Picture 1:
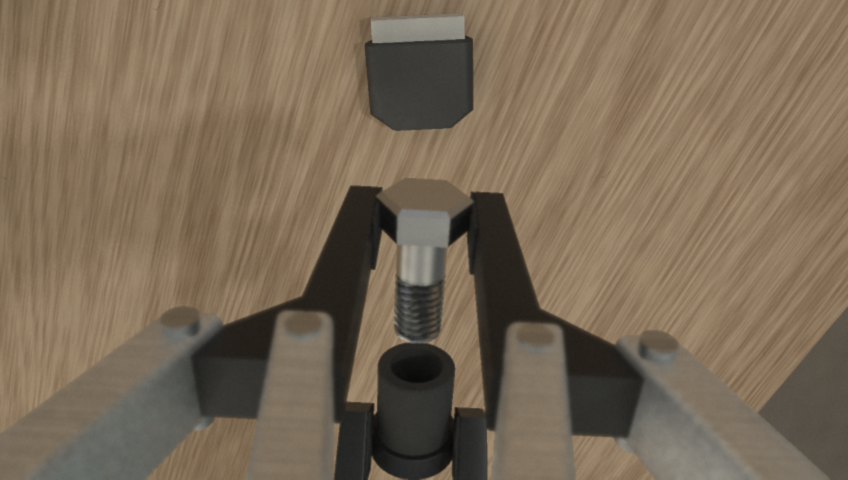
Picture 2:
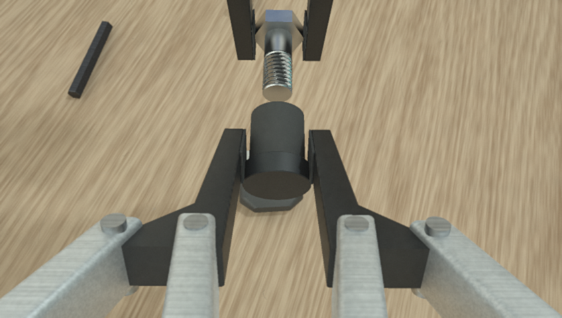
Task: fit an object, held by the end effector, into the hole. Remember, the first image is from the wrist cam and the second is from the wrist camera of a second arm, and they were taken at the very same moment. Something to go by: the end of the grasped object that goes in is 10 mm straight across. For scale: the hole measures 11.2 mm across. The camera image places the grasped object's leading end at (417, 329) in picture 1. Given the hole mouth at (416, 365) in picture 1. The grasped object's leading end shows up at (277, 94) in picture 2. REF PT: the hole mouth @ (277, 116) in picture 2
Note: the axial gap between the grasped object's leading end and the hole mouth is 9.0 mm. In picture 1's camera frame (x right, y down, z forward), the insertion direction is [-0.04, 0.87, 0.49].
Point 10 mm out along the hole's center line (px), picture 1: (418, 327)
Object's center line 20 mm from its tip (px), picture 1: (422, 245)
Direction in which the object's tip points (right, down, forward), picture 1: [-0.05, 0.87, 0.49]
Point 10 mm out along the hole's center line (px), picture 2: (277, 90)
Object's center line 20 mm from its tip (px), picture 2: (278, 47)
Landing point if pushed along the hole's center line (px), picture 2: (276, 117)
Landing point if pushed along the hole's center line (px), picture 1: (415, 363)

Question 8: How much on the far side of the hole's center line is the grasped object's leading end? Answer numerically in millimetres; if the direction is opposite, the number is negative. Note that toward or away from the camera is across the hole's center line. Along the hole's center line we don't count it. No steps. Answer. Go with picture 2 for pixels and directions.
0
